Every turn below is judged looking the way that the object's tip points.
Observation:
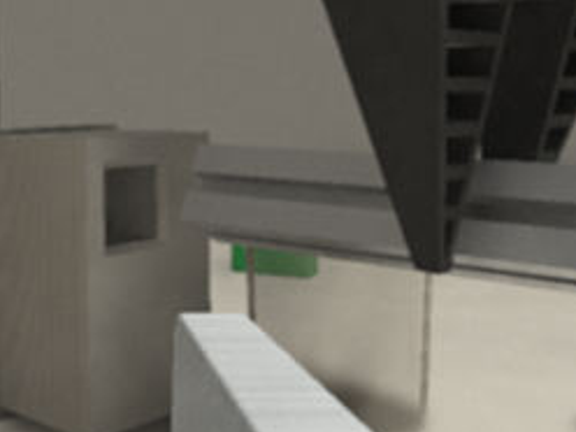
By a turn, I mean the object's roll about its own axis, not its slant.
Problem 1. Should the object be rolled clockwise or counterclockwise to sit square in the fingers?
Counterclockwise
